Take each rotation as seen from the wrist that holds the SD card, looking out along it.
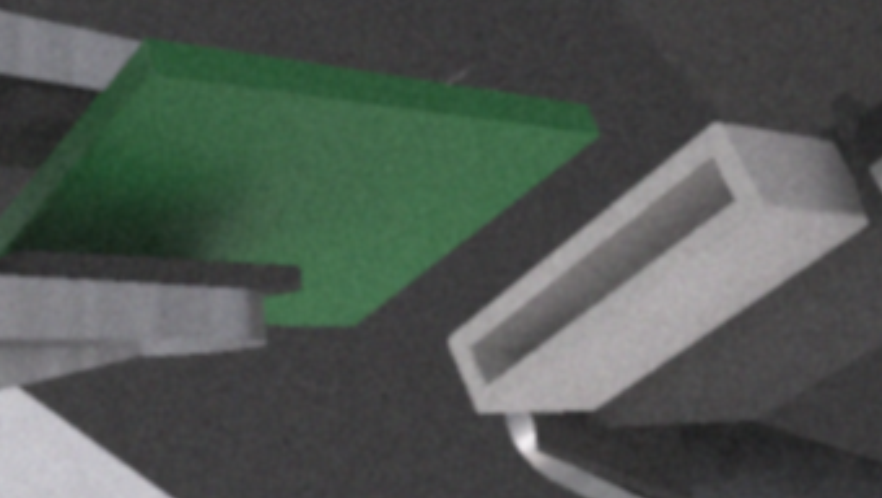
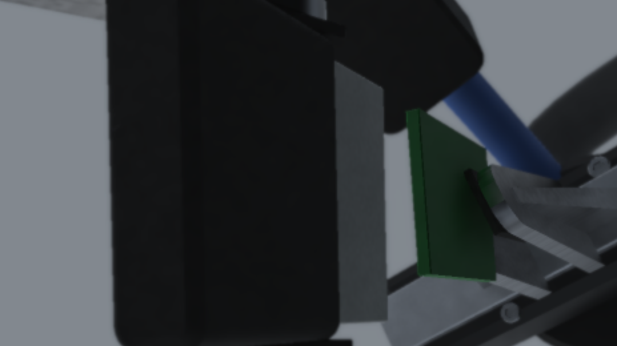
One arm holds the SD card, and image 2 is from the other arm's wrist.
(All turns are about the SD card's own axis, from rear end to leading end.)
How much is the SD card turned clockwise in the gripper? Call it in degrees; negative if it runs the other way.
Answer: -22.4
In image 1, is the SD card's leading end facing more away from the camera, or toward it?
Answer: away
